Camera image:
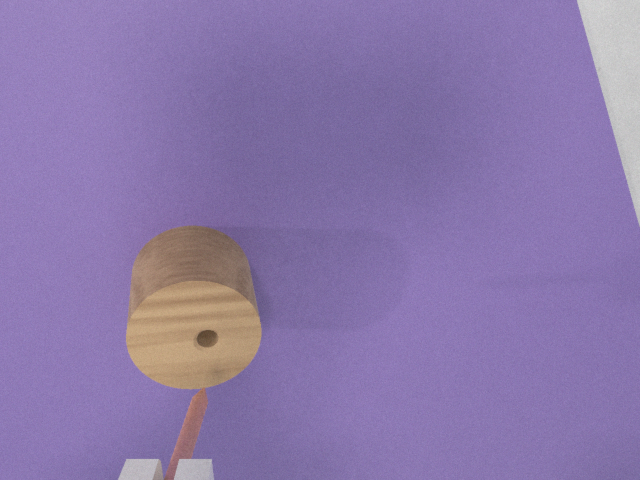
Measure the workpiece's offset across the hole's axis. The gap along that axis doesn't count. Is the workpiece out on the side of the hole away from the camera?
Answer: No
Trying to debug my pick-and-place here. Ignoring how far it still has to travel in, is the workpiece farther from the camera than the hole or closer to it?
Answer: Closer
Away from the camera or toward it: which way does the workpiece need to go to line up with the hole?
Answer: away
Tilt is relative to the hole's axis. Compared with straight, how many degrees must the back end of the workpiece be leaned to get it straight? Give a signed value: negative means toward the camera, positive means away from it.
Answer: +10°
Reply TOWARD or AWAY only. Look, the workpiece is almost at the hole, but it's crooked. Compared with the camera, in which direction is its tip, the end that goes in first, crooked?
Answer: AWAY
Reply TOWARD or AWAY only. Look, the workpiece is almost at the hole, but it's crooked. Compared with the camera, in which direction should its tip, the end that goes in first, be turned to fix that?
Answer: TOWARD
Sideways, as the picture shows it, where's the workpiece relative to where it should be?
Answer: Too far left
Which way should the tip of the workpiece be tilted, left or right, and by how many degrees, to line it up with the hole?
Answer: Left, 11 degrees
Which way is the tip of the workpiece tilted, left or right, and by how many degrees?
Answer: Right, 11 degrees
